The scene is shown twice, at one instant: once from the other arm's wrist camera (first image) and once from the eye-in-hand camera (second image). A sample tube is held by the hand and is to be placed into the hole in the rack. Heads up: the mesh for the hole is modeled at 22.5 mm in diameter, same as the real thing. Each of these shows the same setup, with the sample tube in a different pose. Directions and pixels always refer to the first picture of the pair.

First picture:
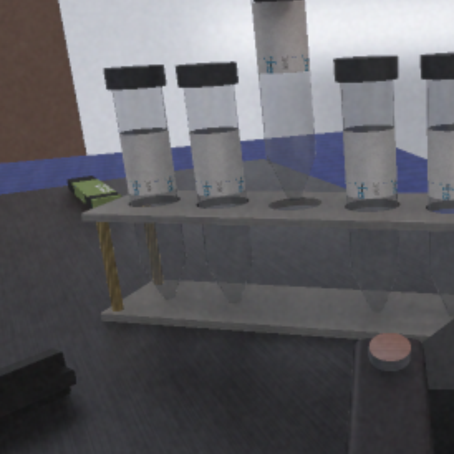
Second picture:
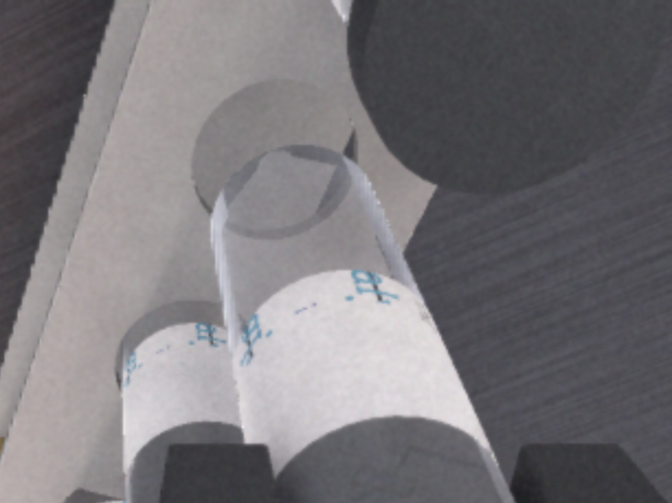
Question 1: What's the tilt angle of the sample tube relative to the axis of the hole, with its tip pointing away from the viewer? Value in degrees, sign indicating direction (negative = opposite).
0
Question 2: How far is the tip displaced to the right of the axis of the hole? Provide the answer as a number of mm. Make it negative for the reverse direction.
0.0
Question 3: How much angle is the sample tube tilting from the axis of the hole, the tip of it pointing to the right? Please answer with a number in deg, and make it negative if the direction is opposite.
0
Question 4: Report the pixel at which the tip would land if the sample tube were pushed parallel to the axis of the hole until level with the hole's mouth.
(295, 203)

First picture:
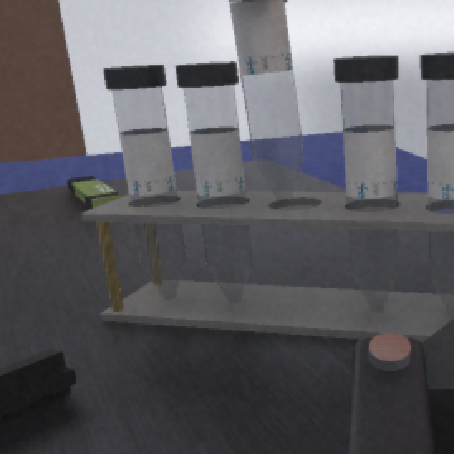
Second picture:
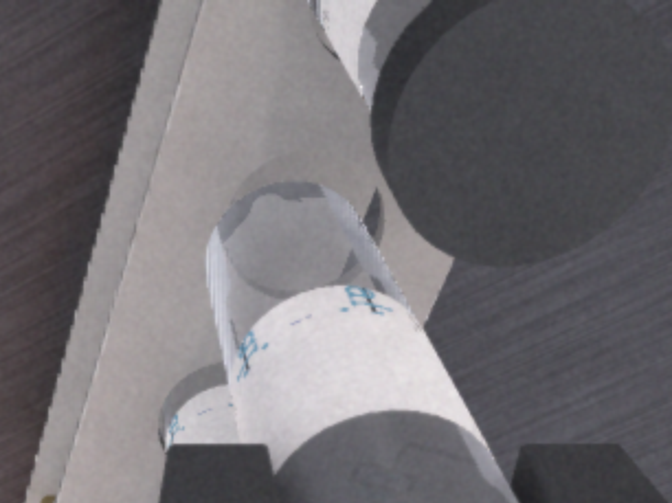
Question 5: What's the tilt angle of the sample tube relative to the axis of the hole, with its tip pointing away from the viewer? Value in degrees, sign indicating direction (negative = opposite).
-1
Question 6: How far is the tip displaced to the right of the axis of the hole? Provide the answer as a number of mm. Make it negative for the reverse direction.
-4.1
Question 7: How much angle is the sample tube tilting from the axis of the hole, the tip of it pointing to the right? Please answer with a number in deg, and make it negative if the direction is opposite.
3
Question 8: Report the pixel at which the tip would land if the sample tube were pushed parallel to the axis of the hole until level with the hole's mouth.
(285, 207)

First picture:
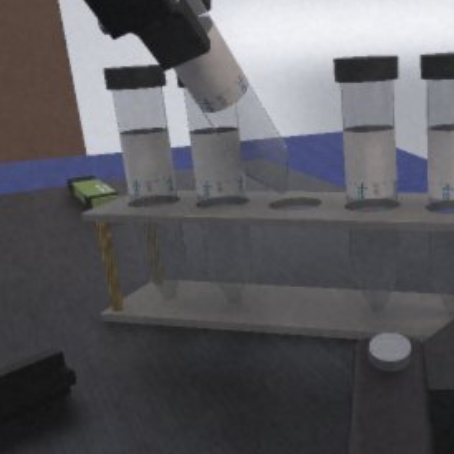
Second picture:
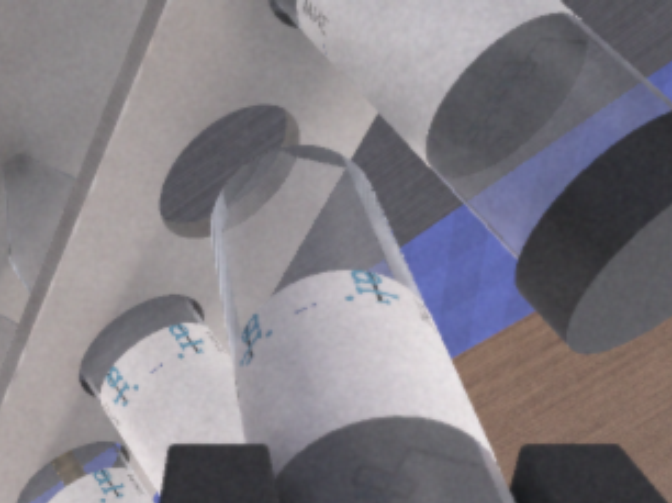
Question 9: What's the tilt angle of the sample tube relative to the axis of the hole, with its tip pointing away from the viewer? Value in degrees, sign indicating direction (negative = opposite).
28
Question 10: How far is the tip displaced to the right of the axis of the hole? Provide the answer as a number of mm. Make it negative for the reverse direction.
-4.2
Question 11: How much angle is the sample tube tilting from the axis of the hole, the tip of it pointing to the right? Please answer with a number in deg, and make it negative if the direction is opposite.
22
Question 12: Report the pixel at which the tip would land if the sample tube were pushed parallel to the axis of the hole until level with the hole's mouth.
(285, 202)

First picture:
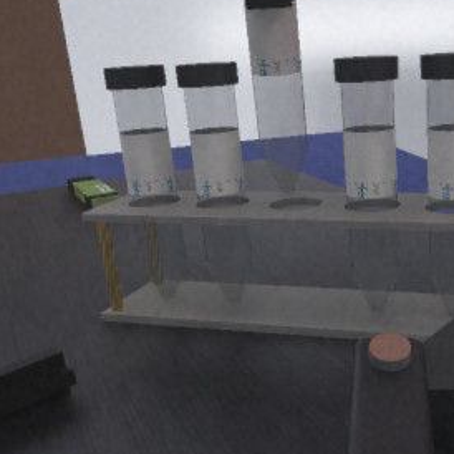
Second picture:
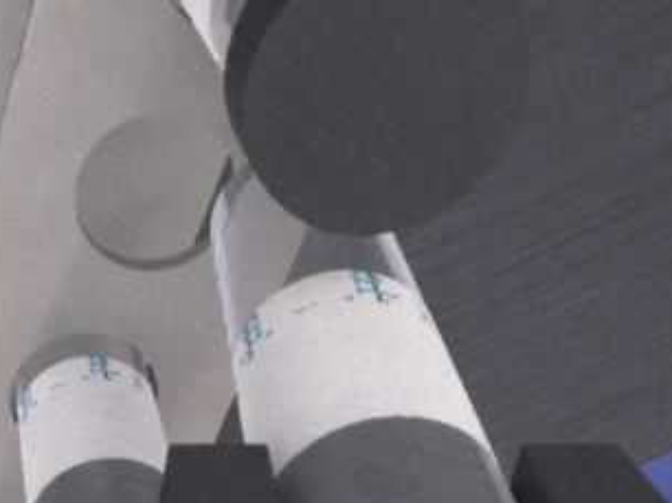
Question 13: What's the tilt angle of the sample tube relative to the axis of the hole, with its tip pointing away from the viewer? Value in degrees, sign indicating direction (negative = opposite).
6
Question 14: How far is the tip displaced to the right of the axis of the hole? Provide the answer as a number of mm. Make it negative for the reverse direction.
-2.6
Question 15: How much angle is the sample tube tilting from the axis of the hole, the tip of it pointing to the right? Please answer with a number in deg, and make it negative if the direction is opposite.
0
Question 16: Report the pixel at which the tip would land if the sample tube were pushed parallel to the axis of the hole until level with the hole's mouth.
(288, 195)

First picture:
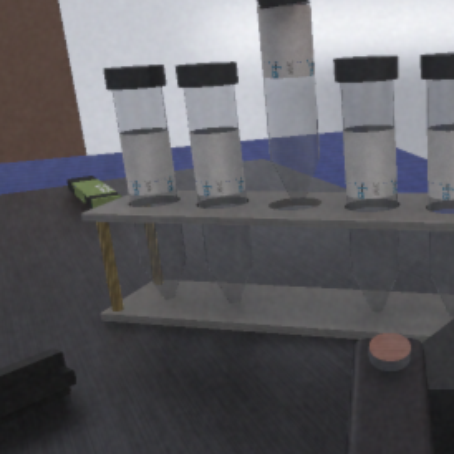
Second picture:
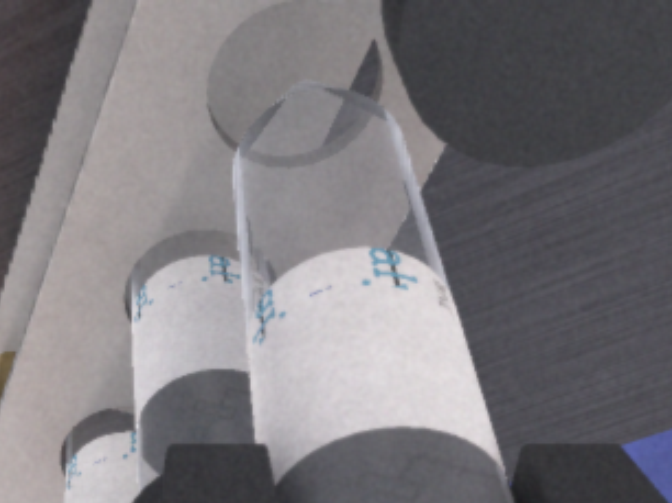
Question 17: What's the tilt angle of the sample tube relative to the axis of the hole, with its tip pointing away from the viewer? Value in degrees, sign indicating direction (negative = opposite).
2
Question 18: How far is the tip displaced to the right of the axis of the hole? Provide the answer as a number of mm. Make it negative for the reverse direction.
1.3
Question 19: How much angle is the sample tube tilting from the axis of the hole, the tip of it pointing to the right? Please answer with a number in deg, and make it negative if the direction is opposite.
0
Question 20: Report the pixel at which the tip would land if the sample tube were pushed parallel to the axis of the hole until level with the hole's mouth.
(298, 202)
